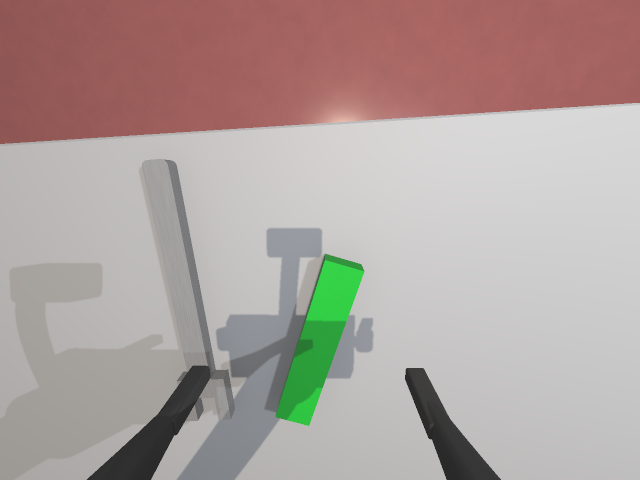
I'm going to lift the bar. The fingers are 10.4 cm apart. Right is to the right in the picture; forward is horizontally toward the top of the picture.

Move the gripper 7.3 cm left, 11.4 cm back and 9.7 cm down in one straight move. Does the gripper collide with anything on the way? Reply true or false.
true

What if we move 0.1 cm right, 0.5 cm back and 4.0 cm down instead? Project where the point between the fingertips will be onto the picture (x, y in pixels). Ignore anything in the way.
(311, 336)

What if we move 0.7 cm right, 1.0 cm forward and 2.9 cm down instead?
(321, 325)

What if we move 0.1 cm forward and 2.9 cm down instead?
(310, 338)

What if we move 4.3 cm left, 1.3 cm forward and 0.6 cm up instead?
(220, 358)
